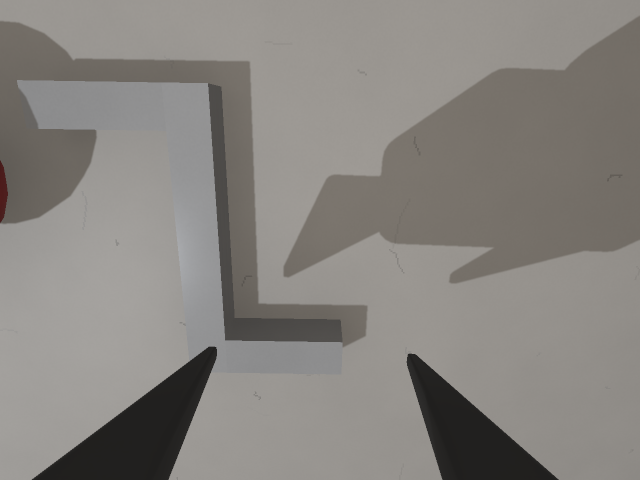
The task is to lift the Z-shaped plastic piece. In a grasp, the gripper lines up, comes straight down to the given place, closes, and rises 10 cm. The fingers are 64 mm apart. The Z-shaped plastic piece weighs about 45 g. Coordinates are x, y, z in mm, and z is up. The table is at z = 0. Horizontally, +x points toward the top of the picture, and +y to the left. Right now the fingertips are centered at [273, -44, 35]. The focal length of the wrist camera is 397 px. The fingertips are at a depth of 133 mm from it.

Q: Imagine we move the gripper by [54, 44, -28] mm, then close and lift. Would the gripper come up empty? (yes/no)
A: no

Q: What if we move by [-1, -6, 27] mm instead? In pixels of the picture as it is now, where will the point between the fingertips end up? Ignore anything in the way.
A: [330, 418]
